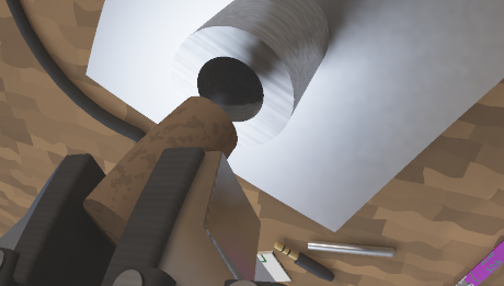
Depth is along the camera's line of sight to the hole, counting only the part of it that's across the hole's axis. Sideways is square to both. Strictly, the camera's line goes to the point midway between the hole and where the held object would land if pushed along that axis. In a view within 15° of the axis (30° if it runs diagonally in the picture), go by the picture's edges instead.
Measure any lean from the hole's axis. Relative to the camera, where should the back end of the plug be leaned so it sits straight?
Toward the camera
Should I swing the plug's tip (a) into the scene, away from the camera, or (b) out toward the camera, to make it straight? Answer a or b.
a
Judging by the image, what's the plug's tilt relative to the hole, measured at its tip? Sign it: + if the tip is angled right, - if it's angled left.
5°
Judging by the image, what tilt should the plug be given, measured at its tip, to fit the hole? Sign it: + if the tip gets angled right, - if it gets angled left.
-5°
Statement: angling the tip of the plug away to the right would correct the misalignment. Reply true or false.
false
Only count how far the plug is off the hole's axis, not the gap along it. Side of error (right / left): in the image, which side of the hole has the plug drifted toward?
Right
